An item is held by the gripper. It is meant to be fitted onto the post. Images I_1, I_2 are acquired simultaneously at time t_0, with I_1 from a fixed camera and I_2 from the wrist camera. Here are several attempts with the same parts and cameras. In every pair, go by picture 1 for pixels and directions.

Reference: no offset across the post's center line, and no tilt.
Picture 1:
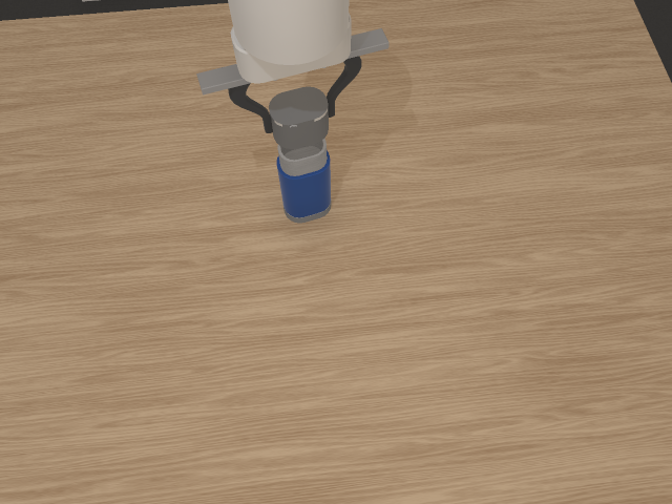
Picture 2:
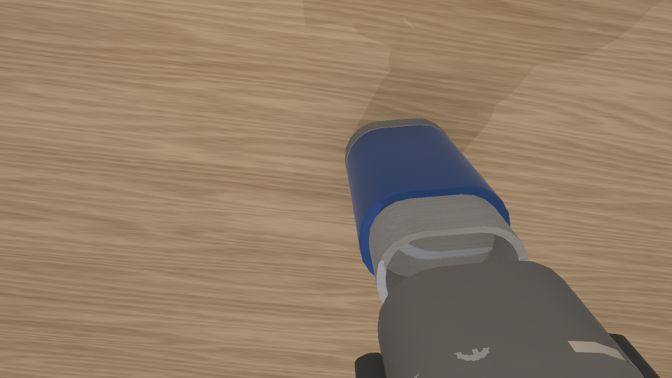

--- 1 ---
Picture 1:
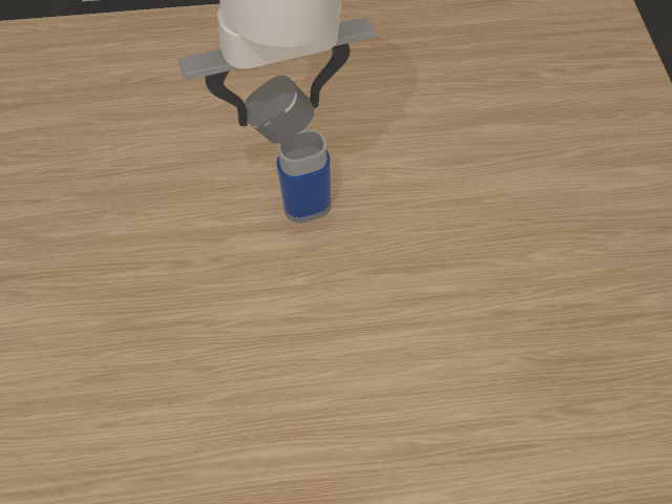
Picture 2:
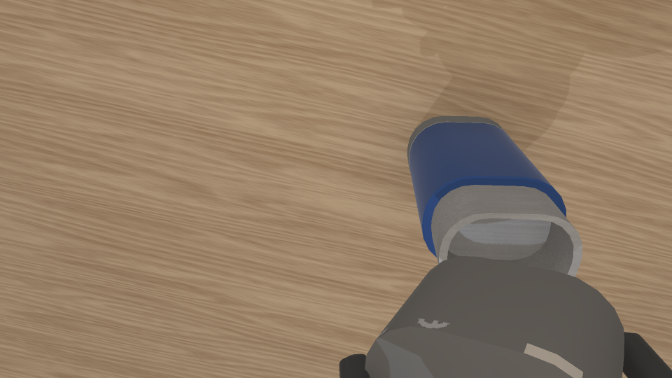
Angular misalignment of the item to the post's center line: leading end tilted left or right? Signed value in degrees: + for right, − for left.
26
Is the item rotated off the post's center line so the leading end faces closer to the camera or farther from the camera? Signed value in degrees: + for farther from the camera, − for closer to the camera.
6
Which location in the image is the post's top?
[302, 145]
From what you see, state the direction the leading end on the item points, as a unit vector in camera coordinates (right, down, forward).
[0.42, 0.26, 0.87]

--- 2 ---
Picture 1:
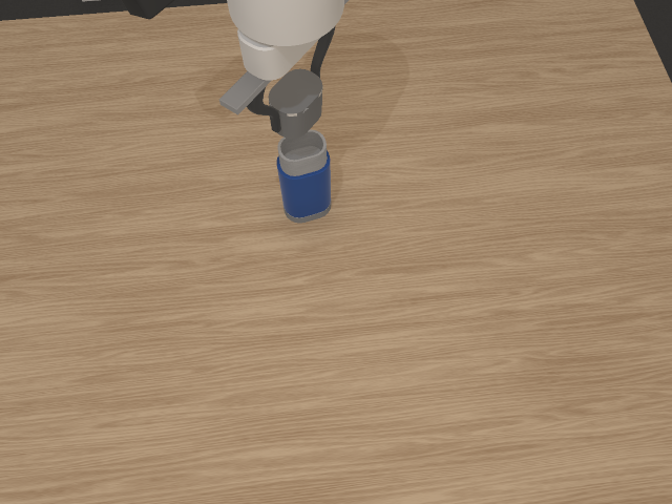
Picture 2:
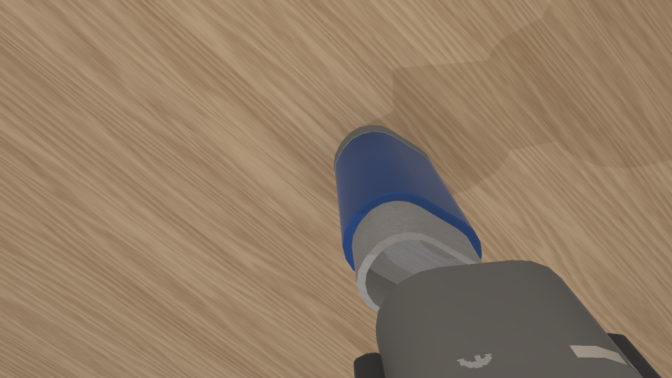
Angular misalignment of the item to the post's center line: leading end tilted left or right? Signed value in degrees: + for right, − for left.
-3
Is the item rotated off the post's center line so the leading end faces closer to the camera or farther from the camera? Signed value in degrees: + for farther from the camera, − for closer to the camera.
0
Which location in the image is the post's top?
[302, 145]
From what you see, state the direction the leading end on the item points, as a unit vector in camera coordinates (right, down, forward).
[-0.04, 0.43, 0.90]

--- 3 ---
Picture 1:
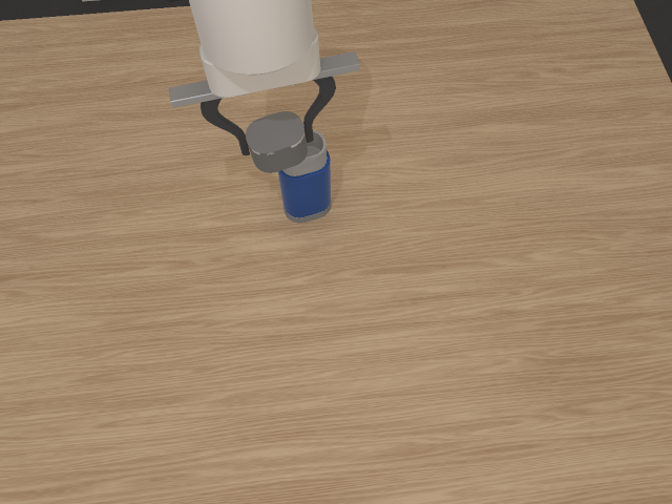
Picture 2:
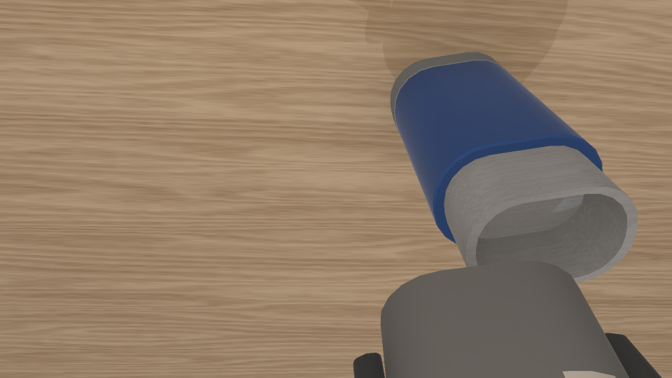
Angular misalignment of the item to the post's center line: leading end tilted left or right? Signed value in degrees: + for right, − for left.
3
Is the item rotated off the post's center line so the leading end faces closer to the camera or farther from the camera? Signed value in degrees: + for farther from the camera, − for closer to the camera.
4
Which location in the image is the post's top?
[302, 145]
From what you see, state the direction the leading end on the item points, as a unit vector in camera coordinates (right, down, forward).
[0.04, 0.36, 0.93]

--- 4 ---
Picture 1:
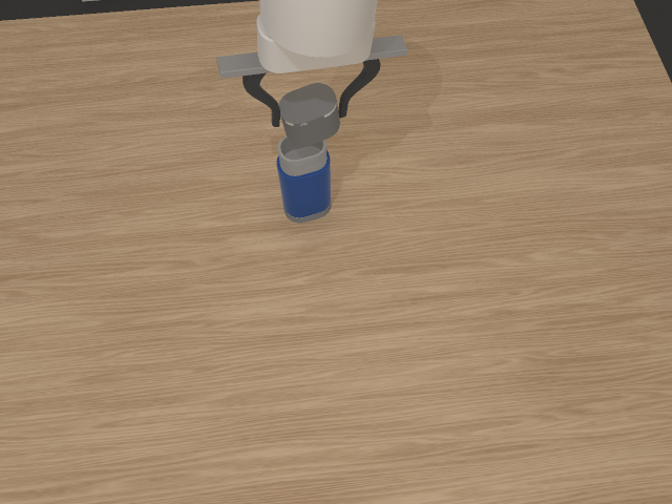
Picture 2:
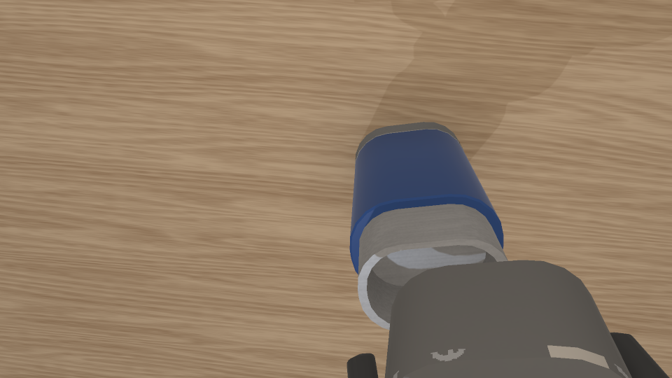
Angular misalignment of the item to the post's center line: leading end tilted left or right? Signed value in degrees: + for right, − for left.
5
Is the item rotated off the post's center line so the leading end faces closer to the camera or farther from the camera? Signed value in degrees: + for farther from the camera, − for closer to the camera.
2
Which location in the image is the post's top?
[302, 145]
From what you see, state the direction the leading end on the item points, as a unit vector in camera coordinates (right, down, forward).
[0.09, 0.39, 0.91]
